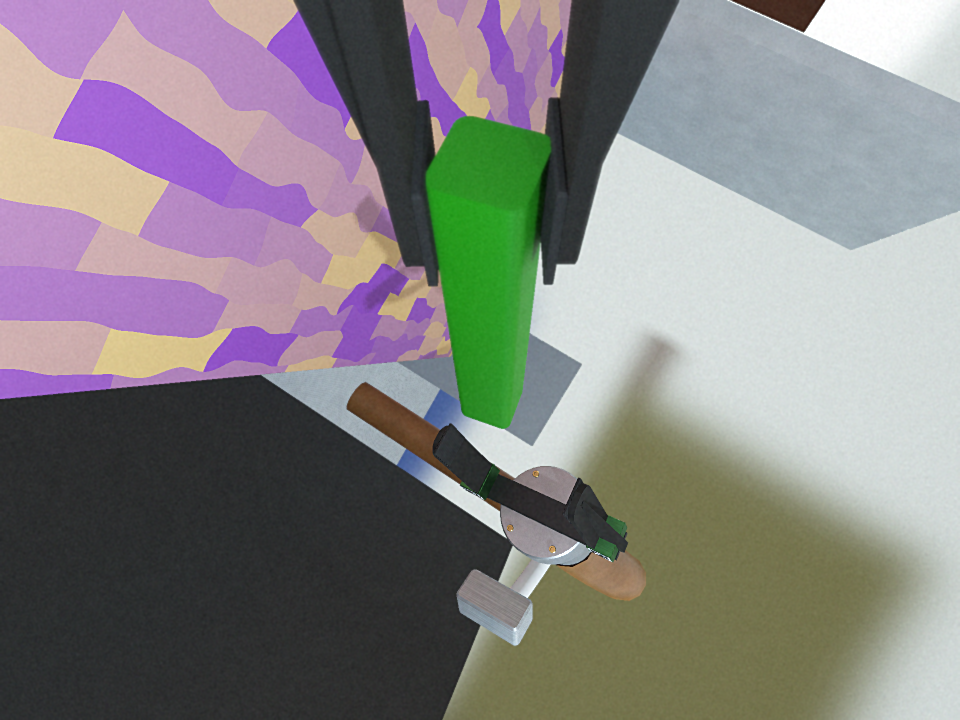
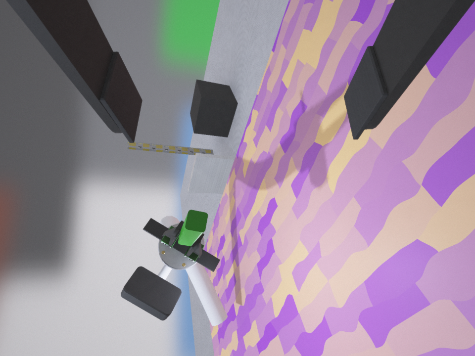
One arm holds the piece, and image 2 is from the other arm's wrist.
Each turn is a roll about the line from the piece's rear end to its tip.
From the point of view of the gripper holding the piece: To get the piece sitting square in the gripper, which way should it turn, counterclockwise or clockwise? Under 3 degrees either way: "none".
counterclockwise
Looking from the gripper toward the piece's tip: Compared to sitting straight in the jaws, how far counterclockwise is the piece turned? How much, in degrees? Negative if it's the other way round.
-21
